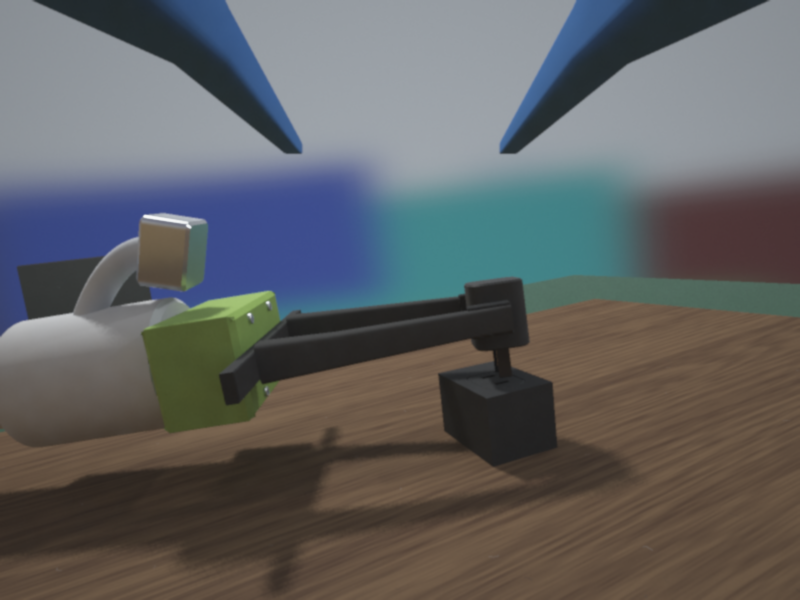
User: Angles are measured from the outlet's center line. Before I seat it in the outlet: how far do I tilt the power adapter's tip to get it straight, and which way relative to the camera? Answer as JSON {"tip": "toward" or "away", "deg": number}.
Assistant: {"tip": "away", "deg": 3}
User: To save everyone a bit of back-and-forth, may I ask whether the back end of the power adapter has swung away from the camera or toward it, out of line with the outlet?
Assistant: Away
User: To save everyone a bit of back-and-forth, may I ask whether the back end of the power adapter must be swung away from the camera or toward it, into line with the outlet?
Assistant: Toward
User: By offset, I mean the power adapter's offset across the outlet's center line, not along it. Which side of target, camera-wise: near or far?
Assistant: Far.
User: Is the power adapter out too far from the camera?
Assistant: Yes
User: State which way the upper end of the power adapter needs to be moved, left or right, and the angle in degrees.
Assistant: Right, 2 degrees
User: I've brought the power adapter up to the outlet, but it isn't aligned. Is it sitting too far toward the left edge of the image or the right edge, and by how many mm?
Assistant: The right edge, 4.5 mm
